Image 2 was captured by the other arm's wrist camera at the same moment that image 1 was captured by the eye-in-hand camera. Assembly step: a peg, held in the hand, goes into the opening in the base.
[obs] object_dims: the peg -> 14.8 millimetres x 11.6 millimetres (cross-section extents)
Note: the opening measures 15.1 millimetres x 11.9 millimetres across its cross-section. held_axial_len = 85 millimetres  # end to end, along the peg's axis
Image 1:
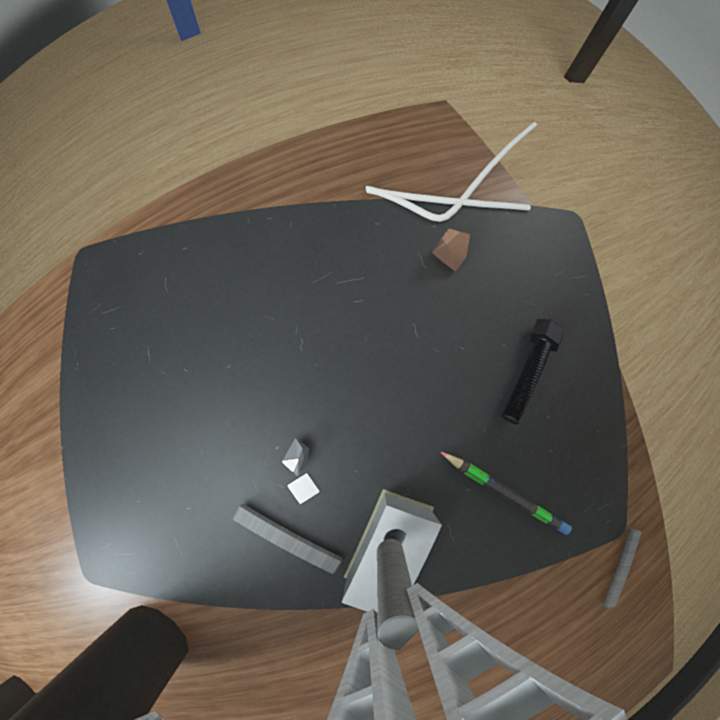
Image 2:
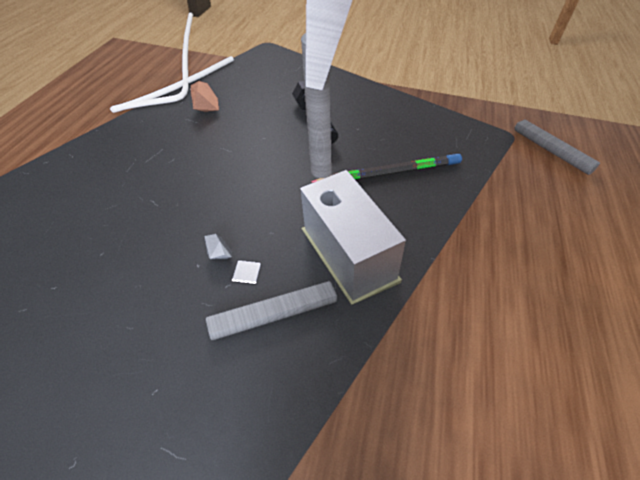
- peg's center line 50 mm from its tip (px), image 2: (319, 102)
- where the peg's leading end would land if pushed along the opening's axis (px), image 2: (323, 200)
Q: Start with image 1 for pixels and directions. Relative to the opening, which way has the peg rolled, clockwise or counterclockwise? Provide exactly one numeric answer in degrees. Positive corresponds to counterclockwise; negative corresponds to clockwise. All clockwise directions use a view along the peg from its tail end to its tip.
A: -12
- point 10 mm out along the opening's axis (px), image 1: (397, 545)
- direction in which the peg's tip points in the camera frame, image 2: [0.04, 0.62, 0.79]
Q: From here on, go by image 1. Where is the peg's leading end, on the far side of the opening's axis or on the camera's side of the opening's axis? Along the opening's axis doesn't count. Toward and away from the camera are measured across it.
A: camera's side
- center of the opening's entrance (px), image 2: (331, 197)
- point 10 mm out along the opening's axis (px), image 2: (331, 187)
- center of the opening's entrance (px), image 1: (396, 540)
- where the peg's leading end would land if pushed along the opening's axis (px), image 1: (388, 536)
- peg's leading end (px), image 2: (322, 171)
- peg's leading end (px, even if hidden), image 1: (390, 550)
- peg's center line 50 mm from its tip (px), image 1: (395, 589)
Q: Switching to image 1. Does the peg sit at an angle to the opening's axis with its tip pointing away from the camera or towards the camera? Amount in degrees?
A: 0 degrees
